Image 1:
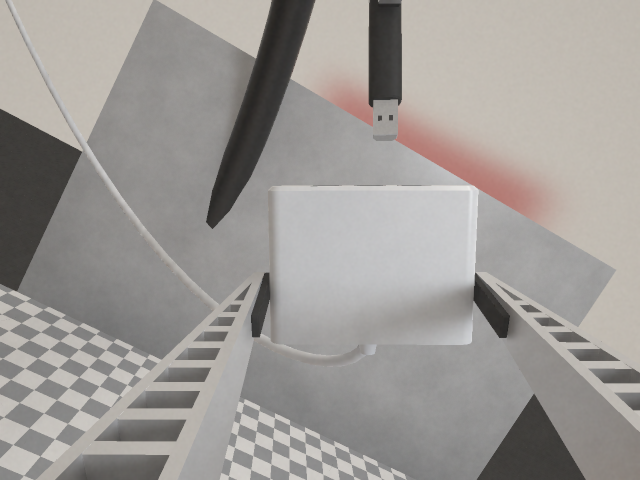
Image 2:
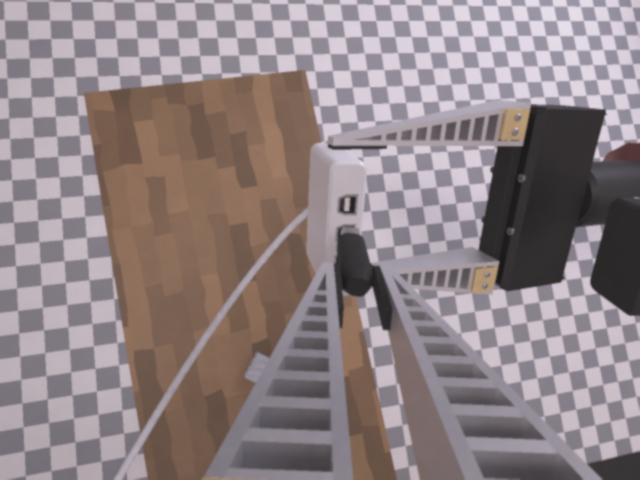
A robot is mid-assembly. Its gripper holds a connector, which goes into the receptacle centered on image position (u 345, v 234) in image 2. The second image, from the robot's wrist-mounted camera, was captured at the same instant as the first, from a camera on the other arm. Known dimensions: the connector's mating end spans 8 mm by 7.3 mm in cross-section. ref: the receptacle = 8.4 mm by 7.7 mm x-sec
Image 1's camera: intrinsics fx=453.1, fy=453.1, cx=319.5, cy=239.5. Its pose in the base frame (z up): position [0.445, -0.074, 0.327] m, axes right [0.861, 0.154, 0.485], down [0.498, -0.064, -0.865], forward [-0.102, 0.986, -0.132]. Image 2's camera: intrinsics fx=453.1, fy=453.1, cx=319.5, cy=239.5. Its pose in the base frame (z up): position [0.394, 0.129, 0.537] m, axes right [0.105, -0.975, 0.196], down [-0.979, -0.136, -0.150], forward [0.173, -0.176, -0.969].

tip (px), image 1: x=384, y=138
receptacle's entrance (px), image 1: x=369, y=185
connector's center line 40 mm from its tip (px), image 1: x=385, y=22
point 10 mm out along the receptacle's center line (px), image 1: x=369, y=155
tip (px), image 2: x=348, y=235
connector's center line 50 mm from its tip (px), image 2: x=357, y=284
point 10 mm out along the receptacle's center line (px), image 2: x=350, y=241
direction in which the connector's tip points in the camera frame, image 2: [0.00, -0.34, 0.94]
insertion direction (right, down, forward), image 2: [-0.19, -0.35, 0.92]
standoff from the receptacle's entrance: 16 mm
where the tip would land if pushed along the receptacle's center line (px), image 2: x=340, y=223
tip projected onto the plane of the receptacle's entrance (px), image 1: x=384, y=185
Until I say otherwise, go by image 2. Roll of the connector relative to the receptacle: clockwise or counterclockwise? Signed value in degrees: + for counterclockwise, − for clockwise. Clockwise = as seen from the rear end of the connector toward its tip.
-4.6
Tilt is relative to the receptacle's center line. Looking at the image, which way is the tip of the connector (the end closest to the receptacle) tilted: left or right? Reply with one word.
right
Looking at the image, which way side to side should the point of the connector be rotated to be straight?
Left
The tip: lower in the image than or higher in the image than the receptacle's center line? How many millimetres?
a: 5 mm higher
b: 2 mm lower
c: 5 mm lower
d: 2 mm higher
a
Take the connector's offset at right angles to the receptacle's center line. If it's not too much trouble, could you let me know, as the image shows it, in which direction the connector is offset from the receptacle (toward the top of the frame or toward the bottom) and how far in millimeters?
Toward the top of the frame, 5 mm
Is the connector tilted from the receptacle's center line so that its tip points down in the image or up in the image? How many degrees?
down, 1.1°
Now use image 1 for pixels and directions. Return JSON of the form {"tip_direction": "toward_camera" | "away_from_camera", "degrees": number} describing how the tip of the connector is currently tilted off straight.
{"tip_direction": "toward_camera", "degrees": 11.1}
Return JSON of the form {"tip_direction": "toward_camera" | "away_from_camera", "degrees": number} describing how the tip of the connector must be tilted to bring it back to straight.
{"tip_direction": "away_from_camera", "degrees": 11.1}
